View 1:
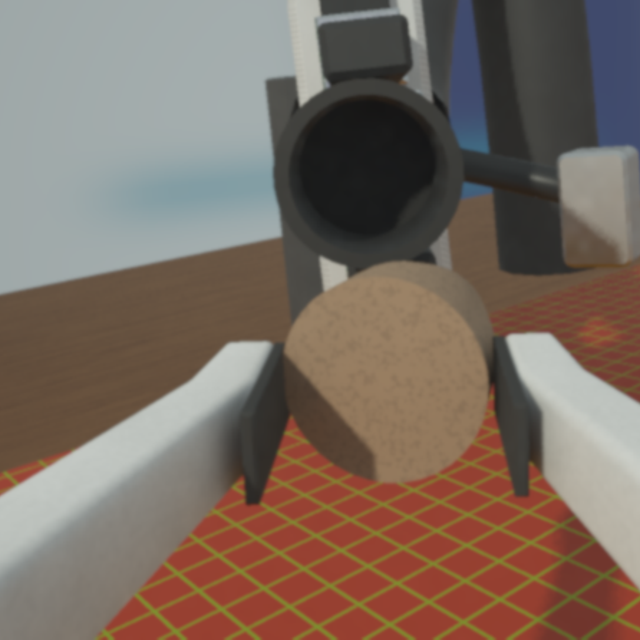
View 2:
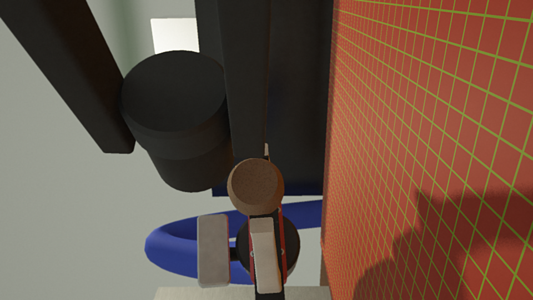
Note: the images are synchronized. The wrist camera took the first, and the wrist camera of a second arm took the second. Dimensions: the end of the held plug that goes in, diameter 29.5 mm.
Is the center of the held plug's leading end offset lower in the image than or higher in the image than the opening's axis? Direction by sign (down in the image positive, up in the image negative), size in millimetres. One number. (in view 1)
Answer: 26.4
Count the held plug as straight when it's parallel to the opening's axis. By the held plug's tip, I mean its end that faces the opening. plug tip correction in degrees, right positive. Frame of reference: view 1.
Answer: -16
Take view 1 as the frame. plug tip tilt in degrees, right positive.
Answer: 16
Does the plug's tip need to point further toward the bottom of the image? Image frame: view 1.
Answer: Yes
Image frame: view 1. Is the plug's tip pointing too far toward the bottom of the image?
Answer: No
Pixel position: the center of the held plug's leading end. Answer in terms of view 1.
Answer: x=427, y=324
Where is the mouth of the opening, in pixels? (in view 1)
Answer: x=368, y=174
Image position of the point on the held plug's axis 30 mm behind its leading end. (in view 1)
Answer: x=383, y=379
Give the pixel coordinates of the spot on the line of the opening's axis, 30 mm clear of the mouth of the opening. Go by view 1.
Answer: x=370, y=184
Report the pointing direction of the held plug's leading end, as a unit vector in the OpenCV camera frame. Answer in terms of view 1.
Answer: [0.22, -0.14, 0.96]
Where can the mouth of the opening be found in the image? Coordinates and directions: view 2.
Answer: x=195, y=156
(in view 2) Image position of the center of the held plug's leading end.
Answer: x=254, y=181
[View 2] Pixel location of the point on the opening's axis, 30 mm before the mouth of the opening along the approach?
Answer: x=203, y=183
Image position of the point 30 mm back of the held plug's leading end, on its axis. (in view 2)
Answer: x=256, y=188
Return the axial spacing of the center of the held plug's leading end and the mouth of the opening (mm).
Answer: 10.3 mm
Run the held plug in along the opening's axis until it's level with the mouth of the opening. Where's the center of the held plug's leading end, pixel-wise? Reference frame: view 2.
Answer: x=254, y=172
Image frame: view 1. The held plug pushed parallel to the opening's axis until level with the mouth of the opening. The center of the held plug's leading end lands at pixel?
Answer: x=423, y=313
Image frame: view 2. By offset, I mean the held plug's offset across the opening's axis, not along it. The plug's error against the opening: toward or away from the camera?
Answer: Toward
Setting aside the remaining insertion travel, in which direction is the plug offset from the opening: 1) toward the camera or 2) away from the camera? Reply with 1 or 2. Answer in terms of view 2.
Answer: 1
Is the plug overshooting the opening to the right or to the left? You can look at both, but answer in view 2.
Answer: right
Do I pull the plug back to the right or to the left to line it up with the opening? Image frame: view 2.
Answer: left
